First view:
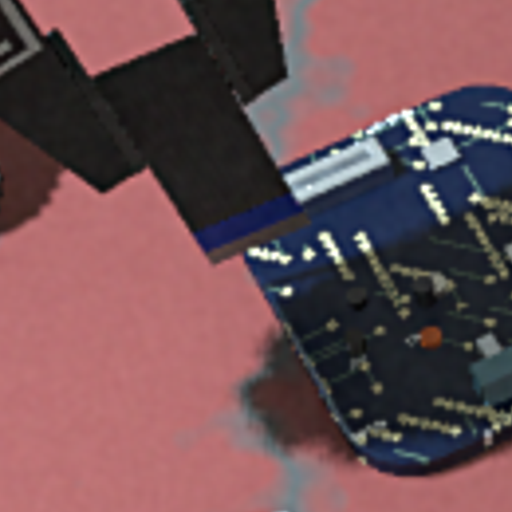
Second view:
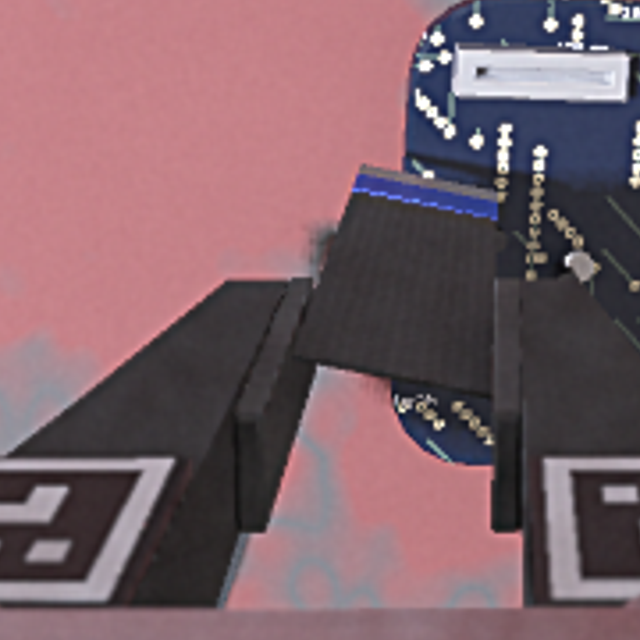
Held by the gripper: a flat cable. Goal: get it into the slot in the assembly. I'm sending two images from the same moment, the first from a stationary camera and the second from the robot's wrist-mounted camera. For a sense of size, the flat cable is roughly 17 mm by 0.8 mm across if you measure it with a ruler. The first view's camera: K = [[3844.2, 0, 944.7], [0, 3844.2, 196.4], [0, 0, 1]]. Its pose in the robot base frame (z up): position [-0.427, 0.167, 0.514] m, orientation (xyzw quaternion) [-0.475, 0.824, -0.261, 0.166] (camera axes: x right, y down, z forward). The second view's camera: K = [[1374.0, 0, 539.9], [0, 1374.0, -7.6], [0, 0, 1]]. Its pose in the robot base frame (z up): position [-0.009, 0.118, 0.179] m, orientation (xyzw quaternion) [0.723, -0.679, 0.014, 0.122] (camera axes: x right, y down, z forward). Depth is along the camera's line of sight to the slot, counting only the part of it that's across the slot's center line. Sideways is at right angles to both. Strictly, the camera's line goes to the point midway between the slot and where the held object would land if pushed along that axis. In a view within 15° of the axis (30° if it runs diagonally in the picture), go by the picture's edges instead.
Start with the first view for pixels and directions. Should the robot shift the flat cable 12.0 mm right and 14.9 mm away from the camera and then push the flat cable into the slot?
Not yet. Tilt the flat cable's back end 9° right and 2° away from the camera, pivoting on its tip. Turn it 8° counterclockwise, as seen from its back end. Then make that move, and push it straight in.
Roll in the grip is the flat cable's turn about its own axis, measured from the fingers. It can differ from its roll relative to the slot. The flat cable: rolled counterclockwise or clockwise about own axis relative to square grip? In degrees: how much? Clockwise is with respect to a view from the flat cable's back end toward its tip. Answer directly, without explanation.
clockwise, 12°
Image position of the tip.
[261, 243]
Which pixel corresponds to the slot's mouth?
[320, 174]
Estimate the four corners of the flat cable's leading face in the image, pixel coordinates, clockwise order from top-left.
[210, 262], [309, 220], [311, 224], [212, 266]
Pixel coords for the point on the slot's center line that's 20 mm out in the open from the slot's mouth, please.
[300, 100]
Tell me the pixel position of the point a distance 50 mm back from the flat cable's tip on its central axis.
[156, 75]
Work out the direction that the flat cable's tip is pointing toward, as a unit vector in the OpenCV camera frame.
[0.16, 0.51, 0.85]
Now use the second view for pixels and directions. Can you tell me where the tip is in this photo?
[428, 181]
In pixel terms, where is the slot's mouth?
[544, 76]
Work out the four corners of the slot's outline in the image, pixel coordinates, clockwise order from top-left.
[476, 68], [612, 73], [611, 85], [475, 80]
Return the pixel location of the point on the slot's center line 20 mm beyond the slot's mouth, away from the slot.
[577, 115]
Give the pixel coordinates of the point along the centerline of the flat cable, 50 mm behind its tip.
[397, 349]
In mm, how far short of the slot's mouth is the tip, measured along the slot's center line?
6.1 mm
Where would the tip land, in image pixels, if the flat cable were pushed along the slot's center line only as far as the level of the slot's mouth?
[423, 167]
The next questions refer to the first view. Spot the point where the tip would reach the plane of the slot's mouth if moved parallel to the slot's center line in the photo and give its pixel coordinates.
[267, 265]
